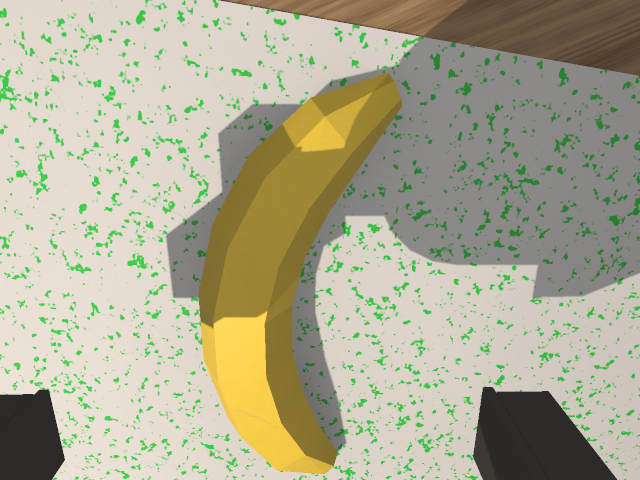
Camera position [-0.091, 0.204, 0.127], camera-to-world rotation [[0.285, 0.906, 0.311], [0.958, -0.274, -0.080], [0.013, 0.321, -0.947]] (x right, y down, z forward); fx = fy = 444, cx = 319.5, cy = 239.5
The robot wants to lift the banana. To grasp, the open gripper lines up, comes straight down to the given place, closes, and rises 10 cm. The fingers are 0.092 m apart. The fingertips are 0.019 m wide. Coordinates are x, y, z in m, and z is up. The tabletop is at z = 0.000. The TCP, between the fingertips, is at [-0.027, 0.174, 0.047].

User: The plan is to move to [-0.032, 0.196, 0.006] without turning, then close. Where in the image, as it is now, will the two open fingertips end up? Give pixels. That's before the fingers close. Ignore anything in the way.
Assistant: [191, 294] and [497, 293]

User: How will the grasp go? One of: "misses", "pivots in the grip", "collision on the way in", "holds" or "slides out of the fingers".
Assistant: holds
